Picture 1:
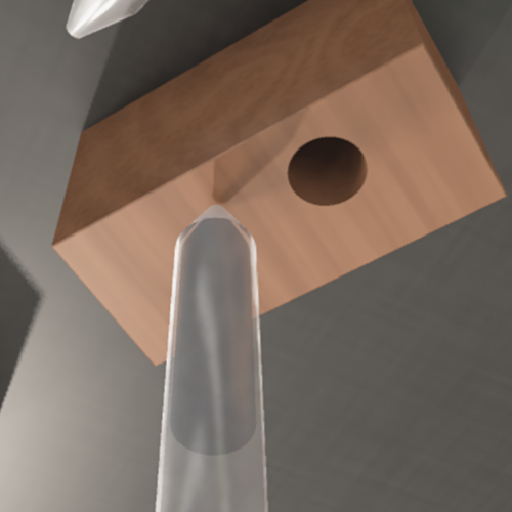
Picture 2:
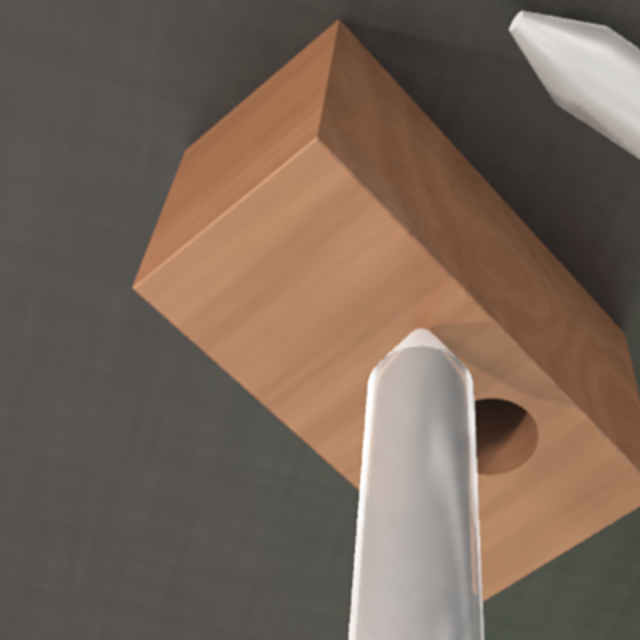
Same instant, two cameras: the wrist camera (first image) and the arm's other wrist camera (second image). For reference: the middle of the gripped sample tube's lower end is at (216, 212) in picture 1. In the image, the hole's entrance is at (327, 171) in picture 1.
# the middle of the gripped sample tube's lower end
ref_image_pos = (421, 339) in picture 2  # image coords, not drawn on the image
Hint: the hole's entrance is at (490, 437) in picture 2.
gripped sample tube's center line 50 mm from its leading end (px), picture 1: (213, 387)
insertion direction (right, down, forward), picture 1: [0.00, -0.54, 0.84]
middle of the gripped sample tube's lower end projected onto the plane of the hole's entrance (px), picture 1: (216, 206)
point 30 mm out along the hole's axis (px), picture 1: (342, 261)
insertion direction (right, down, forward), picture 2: [0.00, -0.54, 0.84]

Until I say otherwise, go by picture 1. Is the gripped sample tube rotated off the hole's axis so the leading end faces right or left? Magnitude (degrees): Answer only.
0°
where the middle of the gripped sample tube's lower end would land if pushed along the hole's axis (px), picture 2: (421, 331)
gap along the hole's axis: 2.3 mm
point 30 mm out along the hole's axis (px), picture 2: (498, 565)

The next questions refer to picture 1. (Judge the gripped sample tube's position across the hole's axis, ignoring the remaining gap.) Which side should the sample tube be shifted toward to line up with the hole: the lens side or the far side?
the lens side

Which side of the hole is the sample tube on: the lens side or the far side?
the far side
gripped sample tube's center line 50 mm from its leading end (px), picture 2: (417, 567)
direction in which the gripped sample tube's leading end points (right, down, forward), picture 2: [0.00, -0.54, 0.84]
